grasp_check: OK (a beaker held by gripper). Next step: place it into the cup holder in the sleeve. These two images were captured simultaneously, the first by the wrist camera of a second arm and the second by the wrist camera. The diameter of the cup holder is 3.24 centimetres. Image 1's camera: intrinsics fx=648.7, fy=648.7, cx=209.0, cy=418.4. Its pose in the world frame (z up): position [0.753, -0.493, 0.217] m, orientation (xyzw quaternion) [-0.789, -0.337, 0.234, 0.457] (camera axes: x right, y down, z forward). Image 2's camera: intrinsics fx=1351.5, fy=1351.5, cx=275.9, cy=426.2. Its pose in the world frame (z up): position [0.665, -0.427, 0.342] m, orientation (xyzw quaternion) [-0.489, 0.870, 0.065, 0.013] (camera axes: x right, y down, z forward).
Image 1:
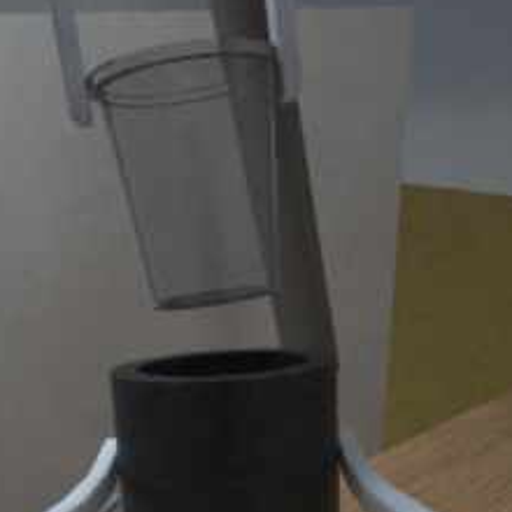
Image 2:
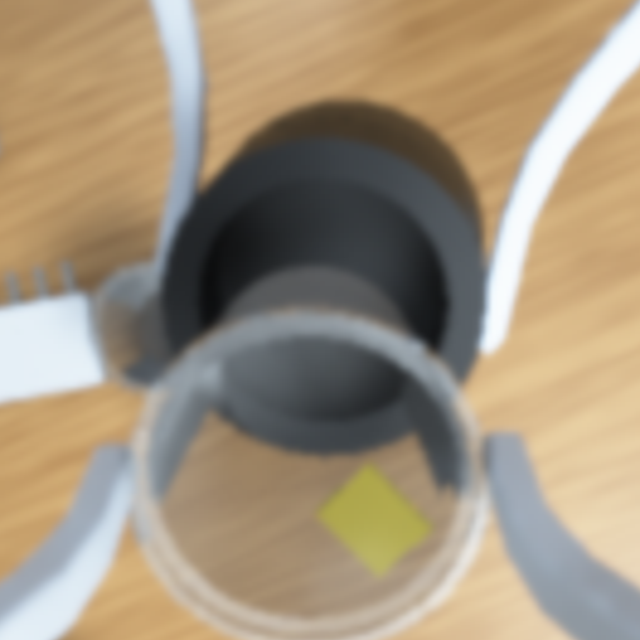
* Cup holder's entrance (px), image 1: [222, 362]
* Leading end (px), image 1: [215, 299]
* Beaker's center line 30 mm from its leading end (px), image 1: [191, 131]
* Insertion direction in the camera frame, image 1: [0.06, 0.97, 0.22]
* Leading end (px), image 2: [313, 366]
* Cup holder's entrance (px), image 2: [322, 304]
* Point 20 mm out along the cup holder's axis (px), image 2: [305, 353]
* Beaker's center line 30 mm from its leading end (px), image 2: [308, 453]
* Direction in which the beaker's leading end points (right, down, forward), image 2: [0.04, -0.33, 0.94]
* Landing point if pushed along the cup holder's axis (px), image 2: [322, 337]
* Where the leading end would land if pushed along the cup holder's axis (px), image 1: [218, 359]

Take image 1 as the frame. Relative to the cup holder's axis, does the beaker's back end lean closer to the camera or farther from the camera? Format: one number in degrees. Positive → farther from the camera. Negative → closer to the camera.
-3

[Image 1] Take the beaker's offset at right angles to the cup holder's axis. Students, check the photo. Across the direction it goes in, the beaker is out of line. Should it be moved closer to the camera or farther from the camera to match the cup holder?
Closer

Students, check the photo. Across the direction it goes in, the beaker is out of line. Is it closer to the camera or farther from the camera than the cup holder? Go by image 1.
Farther

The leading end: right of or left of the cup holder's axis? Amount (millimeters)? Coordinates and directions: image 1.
Left, 0.6 mm

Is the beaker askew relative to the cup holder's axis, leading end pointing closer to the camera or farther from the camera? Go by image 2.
Farther
